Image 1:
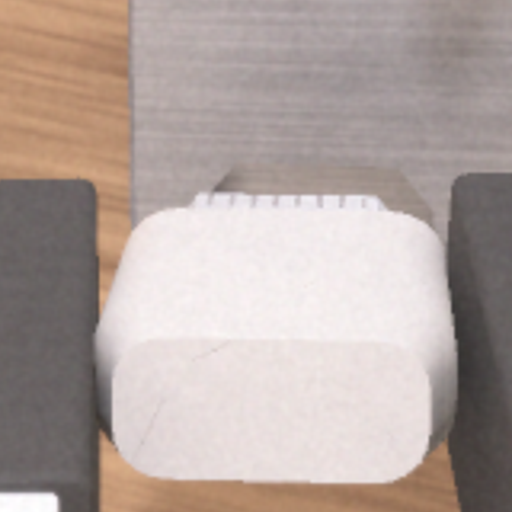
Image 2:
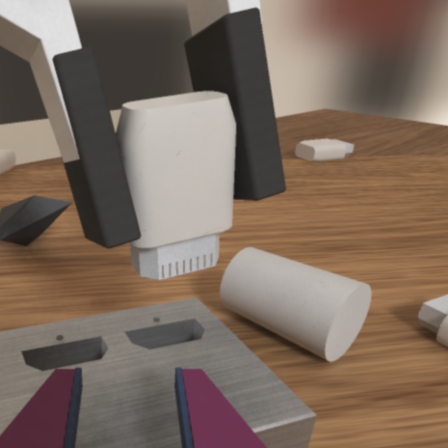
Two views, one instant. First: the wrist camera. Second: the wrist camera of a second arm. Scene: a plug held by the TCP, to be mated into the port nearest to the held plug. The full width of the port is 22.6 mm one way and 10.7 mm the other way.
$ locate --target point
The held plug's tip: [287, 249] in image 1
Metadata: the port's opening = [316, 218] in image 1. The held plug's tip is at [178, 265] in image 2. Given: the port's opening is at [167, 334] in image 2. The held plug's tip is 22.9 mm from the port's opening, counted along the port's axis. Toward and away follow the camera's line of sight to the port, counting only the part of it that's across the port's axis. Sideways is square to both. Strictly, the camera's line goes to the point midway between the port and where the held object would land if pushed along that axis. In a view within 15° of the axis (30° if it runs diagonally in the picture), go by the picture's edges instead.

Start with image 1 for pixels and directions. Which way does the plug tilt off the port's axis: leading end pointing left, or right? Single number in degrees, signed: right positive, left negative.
-5.1
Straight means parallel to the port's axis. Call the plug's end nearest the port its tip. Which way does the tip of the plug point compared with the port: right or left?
Left
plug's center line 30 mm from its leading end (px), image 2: [176, 144]
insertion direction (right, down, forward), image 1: [0.17, -0.29, 0.94]
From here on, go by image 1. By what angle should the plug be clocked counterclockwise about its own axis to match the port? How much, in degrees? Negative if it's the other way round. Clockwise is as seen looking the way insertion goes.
0.0
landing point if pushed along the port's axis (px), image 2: [173, 340]
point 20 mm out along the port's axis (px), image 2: [172, 270]
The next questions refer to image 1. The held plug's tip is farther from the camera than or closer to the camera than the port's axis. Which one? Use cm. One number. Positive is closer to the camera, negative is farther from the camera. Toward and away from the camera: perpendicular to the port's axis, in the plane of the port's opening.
0.33
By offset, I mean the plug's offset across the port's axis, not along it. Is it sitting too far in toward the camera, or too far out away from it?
Too far in toward the camera
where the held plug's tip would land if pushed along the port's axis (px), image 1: [316, 182]
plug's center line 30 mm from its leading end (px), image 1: [274, 366]
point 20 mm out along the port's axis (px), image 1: [291, 279]
